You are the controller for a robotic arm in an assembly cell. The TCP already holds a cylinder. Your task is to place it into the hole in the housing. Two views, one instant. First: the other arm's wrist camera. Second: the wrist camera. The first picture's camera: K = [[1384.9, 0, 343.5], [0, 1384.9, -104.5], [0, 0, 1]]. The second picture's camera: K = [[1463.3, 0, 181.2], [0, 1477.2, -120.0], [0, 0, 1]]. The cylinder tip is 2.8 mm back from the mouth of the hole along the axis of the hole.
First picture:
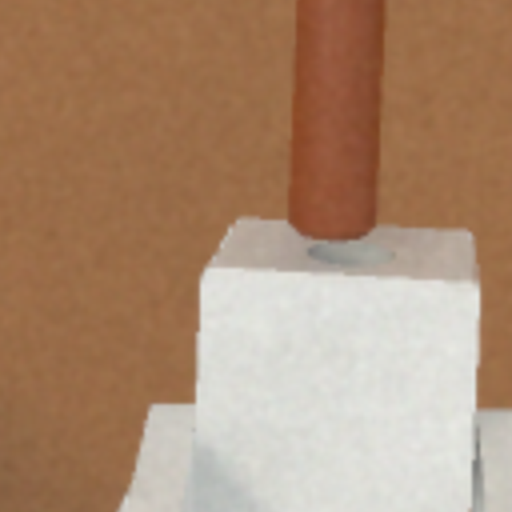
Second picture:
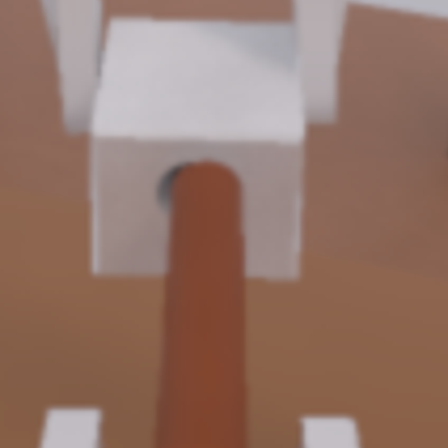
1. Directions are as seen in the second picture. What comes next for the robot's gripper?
Move the cylinder 2.0 mm left and 2.8 mm to the far side. Then guide it straight in.
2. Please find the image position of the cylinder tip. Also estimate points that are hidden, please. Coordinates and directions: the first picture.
(331, 232)
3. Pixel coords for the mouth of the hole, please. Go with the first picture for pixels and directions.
(351, 253)
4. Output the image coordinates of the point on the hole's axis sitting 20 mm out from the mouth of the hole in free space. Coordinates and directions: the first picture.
(359, 63)
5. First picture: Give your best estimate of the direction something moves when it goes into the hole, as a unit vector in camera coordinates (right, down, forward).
[-0.04, 1.00, 0.01]
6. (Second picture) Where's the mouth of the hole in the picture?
(192, 194)
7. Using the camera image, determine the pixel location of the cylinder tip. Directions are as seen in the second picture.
(207, 187)
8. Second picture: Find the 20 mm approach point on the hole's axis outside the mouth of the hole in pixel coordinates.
(188, 288)
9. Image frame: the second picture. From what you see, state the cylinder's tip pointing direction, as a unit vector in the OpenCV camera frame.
[0.03, -0.36, 0.93]
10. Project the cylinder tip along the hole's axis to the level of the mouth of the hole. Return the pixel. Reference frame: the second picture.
(207, 175)
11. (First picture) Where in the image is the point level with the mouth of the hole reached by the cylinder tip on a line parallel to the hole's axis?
(330, 259)
